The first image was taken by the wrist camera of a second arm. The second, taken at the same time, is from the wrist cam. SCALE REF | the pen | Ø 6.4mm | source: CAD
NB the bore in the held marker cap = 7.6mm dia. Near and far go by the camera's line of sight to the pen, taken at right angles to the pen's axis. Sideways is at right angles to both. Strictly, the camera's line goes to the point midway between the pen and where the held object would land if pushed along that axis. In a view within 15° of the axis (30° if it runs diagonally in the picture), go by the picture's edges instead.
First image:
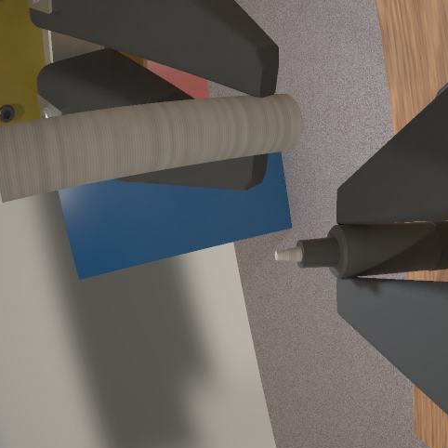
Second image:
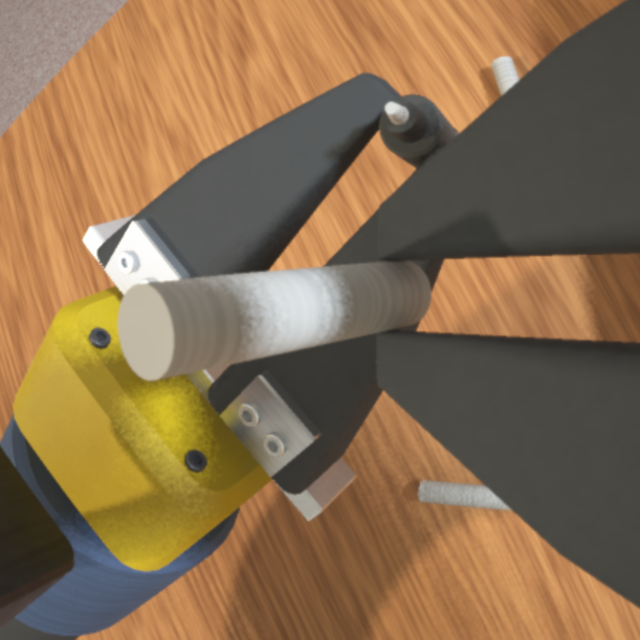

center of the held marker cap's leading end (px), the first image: [285, 122]
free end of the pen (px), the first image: [276, 255]
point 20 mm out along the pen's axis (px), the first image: [177, 261]
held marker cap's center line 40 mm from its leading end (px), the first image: [40, 156]
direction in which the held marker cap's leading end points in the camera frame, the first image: [0.78, -0.24, 0.58]
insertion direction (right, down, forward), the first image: [0.94, -0.06, 0.32]
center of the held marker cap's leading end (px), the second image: [404, 292]
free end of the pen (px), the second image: [391, 107]
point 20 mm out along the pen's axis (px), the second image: [351, 72]
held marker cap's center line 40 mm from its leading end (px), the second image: [191, 324]
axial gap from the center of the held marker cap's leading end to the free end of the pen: 1.7 mm
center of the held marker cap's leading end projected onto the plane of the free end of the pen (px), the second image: [407, 292]
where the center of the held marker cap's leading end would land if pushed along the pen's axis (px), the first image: [295, 122]
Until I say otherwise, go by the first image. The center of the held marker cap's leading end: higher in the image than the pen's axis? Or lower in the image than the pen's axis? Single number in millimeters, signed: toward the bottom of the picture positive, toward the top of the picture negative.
-24.7
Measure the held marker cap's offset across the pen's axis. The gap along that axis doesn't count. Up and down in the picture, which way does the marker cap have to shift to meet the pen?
Down
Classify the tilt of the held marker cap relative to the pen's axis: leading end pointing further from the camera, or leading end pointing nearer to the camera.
further
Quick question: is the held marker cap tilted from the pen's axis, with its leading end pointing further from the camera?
yes
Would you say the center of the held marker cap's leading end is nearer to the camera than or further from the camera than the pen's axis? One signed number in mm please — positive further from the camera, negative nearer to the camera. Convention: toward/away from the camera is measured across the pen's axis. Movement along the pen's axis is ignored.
-14.7
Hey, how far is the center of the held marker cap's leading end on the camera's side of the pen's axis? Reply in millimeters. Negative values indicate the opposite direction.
+14.7
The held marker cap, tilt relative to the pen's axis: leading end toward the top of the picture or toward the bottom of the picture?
up
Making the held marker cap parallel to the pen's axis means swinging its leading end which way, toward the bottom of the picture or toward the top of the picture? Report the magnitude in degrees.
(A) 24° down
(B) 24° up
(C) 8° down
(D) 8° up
C
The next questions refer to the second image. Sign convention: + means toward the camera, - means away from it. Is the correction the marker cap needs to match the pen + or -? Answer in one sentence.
The correction is -.
